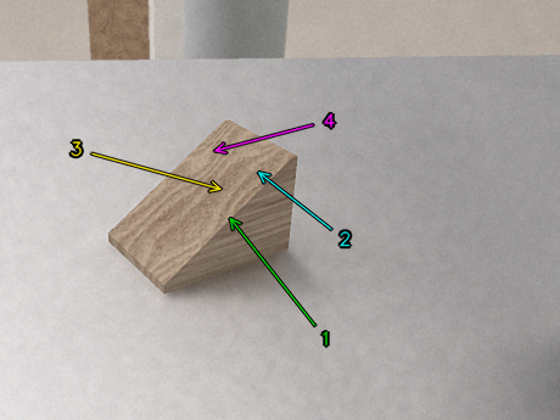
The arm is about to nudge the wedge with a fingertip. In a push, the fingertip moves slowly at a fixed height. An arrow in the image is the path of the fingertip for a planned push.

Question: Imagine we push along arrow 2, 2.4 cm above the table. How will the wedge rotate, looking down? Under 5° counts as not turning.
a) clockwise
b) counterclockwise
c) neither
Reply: b
